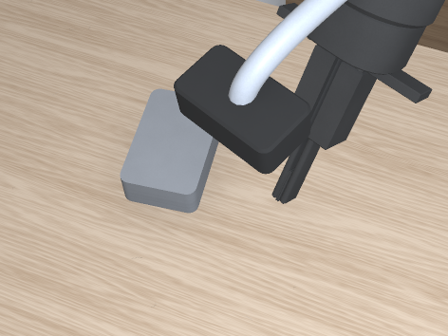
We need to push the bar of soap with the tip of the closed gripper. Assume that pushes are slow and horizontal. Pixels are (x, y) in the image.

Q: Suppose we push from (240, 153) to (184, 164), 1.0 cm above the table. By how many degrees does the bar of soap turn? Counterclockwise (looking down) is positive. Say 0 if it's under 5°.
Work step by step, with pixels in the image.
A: In the image, it goes mostly left.
The center of mass is at (174, 149).
The push's line passes below the center of mass.
Pushing left, below the center of mass, turns it clockwise.
Answer: -22
